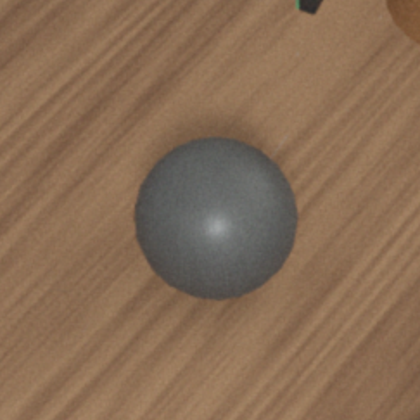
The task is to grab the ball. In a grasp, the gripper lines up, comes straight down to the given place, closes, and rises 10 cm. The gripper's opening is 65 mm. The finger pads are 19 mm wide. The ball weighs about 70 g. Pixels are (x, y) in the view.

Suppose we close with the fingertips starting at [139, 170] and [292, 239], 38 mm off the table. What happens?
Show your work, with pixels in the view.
Way in: clear.
The fingers overlap it by 23 mm from their tips.
Width at the pads: 57 mm
Once gripped, the pads press on it about 10° from head-on.
Weight: about 70 g
Center of mass: [216, 218], 1 mm horizontally from the middle of where it's gripped
The pads can hold that.
Answer: It's held firmly, and lifts cleanly.
